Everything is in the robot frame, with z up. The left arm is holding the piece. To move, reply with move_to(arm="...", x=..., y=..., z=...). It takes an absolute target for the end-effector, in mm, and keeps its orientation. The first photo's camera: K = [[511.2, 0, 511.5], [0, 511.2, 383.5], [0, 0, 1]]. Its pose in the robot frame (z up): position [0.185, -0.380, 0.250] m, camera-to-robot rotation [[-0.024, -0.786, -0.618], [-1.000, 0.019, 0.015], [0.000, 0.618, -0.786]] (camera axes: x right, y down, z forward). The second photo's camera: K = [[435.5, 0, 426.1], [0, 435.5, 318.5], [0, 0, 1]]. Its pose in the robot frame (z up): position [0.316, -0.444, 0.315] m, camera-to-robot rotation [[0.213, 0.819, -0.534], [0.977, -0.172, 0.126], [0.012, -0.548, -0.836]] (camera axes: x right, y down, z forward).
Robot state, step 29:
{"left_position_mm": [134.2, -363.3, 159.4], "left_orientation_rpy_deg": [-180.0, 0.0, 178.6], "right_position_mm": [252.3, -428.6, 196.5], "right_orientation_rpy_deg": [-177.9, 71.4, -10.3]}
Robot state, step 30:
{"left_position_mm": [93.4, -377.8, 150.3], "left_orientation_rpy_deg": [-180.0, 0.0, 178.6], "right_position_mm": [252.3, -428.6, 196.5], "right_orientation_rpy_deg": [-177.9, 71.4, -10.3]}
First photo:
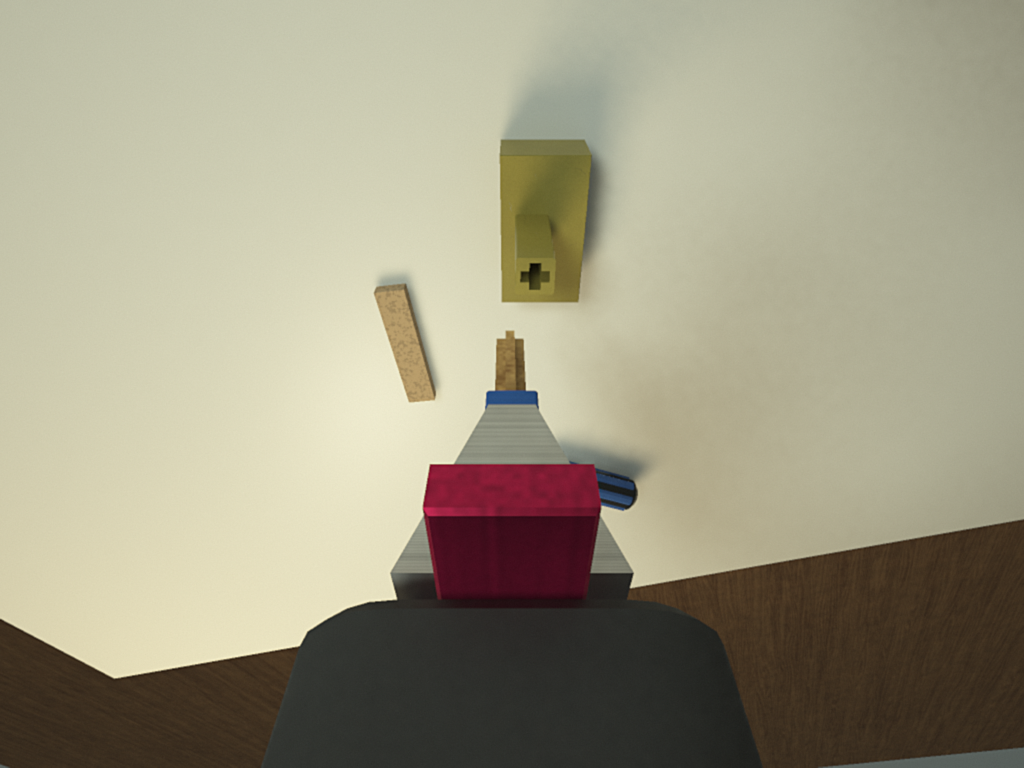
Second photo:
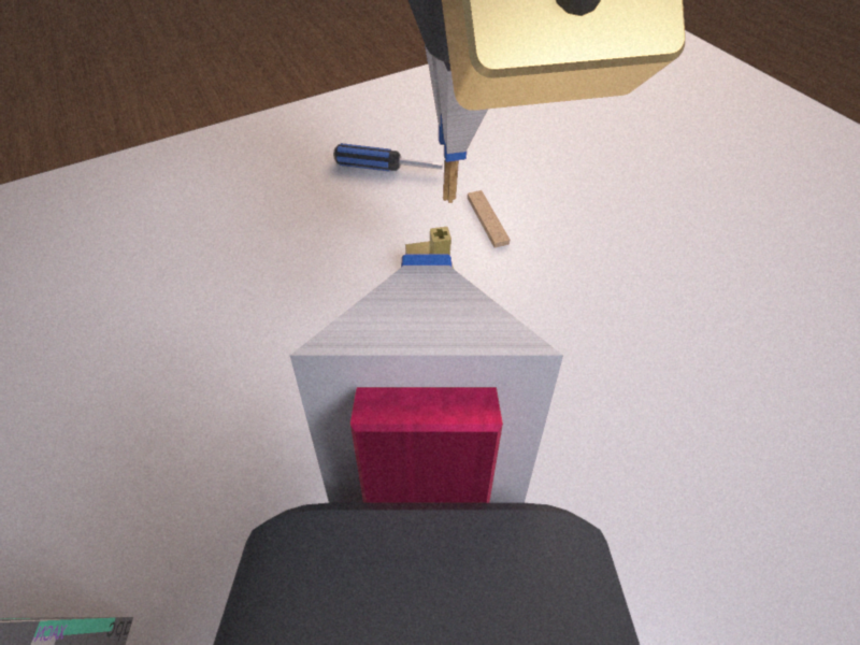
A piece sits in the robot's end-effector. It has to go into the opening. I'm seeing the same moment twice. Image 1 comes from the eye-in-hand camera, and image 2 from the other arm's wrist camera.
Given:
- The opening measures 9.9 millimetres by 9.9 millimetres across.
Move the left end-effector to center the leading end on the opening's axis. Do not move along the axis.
move_to(arm="left", x=107.4, y=-386.5, z=150.3)
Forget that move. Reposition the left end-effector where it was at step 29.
move_to(arm="left", x=134.2, y=-363.3, z=159.4)
